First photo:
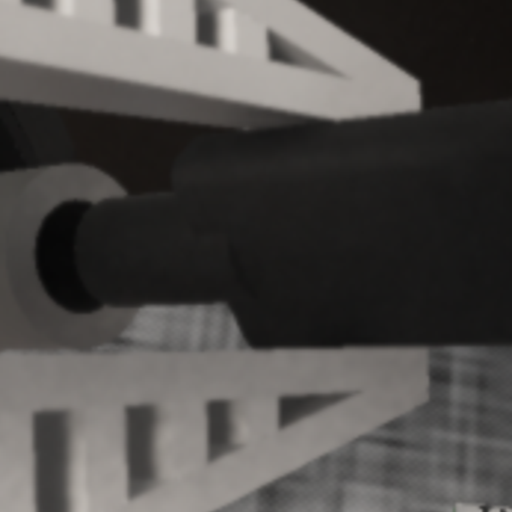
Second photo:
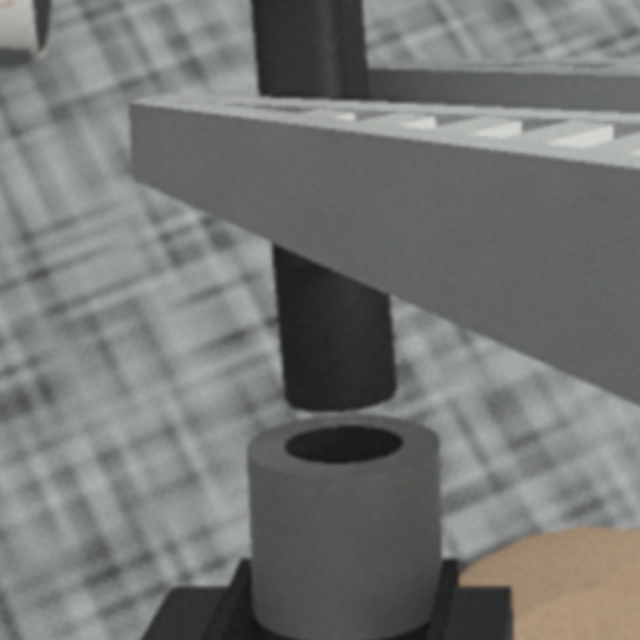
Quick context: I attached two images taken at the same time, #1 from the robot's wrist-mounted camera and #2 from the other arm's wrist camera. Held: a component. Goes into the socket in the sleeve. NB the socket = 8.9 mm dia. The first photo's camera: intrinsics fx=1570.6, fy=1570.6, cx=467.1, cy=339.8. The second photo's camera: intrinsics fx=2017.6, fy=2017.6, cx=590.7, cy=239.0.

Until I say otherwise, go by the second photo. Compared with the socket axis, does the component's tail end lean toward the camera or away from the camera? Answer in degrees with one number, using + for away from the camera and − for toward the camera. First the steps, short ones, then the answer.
Tip at (341, 398)
20 mm back along its center line: (320, 138)
If it were straight, that would be at (333, 140)
The difference has a component of 2.4 px away from the camera
At about 2.43 px/mm, that's 2.4 / 2.43 = 1.0 mm
Its tail end leans asin(1.0 / 20) = 3° that way, so its tip points toward the camera
Answer: +3

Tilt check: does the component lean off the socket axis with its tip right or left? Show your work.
Tip at (341, 398)
20 mm back along its center line: (320, 138)
If it were straight, that would be at (333, 140)
The difference has a component of 13.6 px left
At about 13.58 px/mm, that's 13.6 / 13.58 = 1.0 mm
Its tail end leans asin(1.0 / 20) = 3° that way, so its tip points right
Answer: right
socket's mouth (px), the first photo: (80, 256)
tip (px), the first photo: (112, 252)
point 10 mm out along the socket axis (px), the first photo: (169, 249)
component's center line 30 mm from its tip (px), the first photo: (437, 231)
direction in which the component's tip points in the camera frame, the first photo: [-0.86, 0.02, 0.52]
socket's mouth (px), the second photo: (344, 444)
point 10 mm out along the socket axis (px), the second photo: (340, 318)
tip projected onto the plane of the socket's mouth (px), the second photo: (342, 444)
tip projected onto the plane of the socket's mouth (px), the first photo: (80, 255)

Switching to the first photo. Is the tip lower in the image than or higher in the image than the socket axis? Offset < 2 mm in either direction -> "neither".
neither
